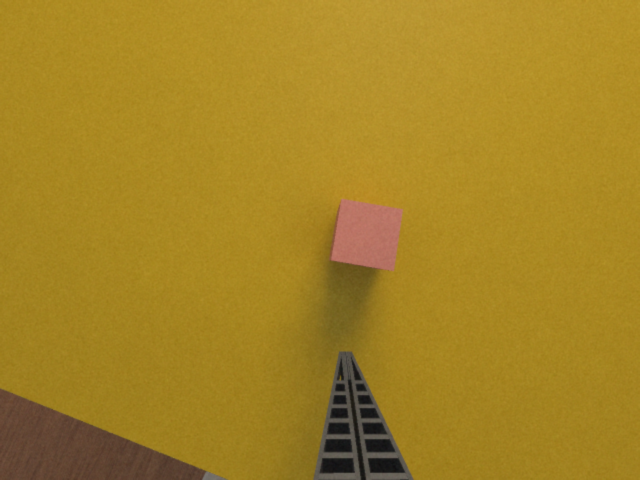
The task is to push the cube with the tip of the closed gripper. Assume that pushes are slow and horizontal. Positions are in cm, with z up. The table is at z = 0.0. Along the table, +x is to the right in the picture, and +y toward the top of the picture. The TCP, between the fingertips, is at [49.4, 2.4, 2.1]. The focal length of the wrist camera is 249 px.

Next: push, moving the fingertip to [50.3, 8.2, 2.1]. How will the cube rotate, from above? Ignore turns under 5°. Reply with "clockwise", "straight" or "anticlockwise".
straight

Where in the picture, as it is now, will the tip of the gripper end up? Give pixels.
[358, 257]

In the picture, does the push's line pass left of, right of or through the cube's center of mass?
Through it
